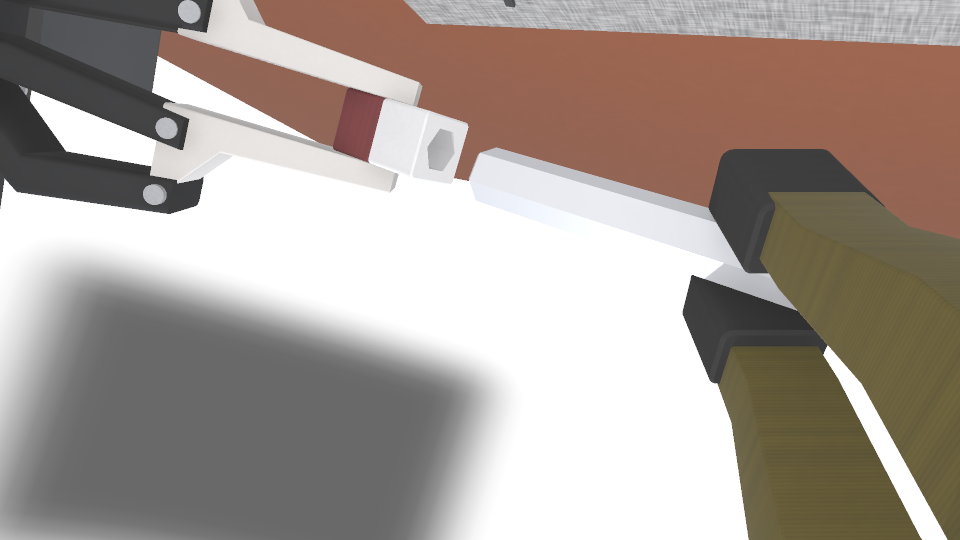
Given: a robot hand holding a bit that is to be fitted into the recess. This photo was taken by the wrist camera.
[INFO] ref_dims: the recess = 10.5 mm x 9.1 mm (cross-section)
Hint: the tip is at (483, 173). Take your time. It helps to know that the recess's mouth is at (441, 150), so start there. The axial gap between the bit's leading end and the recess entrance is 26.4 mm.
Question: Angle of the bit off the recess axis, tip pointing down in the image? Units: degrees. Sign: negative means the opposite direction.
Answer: 1
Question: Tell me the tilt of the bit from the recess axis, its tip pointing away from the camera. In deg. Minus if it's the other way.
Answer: 0
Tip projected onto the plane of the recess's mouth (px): (373, 135)
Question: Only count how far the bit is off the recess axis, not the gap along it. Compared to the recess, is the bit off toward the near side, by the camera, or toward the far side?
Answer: Toward the near side, 22.4 mm.
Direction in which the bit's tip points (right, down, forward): [-0.81, -0.33, 0.49]
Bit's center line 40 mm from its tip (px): (710, 244)
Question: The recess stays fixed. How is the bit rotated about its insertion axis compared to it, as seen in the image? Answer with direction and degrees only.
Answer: counterclockwise 19 degrees
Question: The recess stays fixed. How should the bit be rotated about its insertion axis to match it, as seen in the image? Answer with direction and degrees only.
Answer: clockwise 19 degrees
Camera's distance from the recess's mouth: 14.5 cm
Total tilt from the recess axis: 1°
